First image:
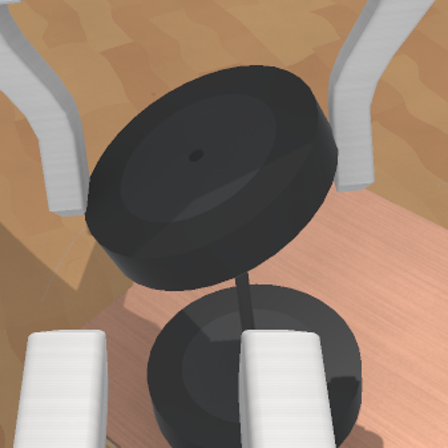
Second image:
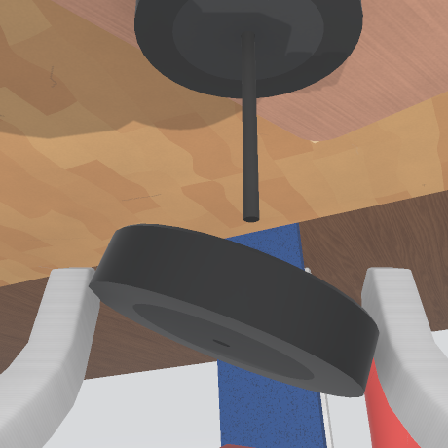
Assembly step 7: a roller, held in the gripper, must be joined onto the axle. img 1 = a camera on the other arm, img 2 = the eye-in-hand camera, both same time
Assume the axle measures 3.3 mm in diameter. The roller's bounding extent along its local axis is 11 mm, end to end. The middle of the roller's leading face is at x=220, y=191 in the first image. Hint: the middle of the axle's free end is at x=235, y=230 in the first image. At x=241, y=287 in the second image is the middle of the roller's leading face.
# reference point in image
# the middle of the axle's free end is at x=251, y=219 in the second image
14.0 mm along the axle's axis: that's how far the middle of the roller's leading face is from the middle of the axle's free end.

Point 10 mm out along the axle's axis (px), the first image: x=231, y=198
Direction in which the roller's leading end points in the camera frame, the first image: [0.47, 0.67, 0.57]
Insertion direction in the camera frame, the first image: [0.13, 0.75, 0.65]
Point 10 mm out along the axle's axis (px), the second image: x=252, y=266
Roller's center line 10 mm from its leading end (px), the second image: x=224, y=335
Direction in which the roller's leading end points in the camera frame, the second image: [0.35, -0.85, 0.40]
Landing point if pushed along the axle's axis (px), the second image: x=240, y=222
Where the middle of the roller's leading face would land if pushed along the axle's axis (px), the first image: x=226, y=236
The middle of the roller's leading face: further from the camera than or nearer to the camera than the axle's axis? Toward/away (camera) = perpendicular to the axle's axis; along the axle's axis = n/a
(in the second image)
Further
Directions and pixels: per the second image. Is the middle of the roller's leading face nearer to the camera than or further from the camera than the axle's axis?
Further
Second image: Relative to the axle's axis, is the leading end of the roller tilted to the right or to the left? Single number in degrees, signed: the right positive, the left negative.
20.4
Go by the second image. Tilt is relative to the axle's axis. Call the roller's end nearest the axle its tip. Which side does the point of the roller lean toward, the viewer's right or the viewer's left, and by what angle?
The viewer's right, 20.4°
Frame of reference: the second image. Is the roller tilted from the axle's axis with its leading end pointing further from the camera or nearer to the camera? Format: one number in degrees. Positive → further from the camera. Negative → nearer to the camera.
0.8
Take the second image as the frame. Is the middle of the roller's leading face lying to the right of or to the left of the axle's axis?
Left
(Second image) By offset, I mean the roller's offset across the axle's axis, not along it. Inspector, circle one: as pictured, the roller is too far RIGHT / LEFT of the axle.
Left
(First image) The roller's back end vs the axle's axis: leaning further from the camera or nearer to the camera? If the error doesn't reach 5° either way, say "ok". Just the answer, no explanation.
ok
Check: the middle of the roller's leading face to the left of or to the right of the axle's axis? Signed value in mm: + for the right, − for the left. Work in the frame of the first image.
-2
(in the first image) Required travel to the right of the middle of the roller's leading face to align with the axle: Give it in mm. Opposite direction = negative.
2
